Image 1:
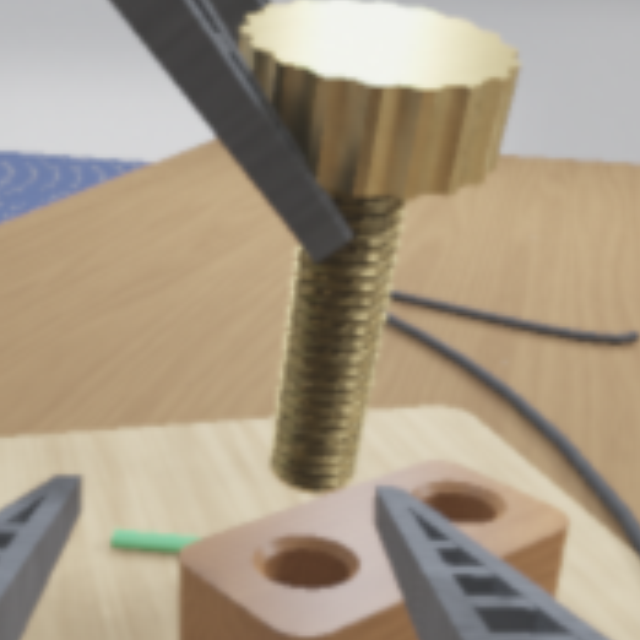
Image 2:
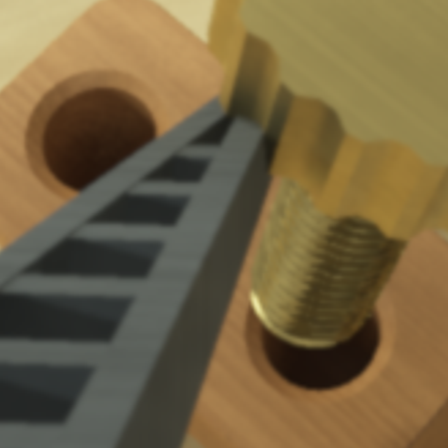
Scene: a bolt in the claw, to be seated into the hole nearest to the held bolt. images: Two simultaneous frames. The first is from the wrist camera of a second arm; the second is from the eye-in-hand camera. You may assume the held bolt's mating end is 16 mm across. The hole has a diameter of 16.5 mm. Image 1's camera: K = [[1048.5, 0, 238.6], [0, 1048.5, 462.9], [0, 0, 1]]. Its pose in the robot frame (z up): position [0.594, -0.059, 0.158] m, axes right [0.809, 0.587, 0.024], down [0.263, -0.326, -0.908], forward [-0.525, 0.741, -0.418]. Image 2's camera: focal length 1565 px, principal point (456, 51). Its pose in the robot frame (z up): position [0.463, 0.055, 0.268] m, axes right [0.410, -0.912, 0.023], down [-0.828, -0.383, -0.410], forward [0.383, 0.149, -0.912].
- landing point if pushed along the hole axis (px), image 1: (306, 560)
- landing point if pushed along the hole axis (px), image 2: (320, 327)
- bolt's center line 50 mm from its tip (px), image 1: (353, 211)
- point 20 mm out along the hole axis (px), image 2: (311, 287)
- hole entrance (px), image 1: (306, 560)

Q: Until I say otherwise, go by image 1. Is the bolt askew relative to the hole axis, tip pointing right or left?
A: left

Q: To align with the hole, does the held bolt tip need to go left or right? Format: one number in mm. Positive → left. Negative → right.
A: 0.0

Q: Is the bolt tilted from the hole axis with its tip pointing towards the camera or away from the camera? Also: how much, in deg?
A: away, 13.1°

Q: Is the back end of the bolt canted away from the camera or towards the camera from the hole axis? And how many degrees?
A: towards, 13.1°
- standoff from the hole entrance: 19.2 mm
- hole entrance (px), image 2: (320, 327)
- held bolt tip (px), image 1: (311, 468)
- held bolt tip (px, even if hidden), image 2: (311, 289)
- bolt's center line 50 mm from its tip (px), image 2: (393, 102)
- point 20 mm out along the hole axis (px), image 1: (311, 464)
